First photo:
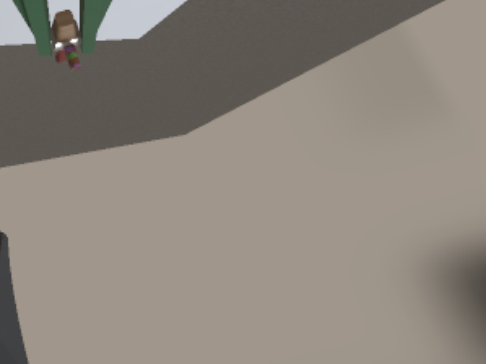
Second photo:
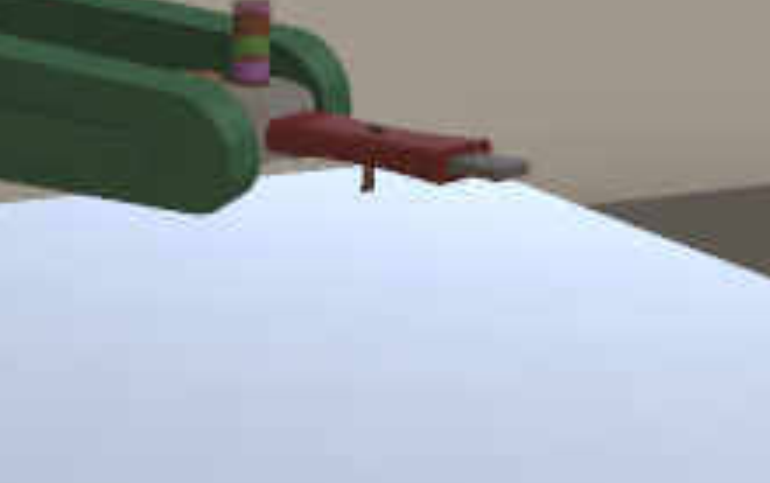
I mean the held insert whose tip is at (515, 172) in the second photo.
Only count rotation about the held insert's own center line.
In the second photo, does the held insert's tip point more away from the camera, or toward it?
Toward

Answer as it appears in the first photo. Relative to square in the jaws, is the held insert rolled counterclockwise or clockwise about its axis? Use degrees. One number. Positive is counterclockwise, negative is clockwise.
14

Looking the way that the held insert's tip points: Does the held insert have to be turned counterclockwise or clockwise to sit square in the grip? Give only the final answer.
Clockwise
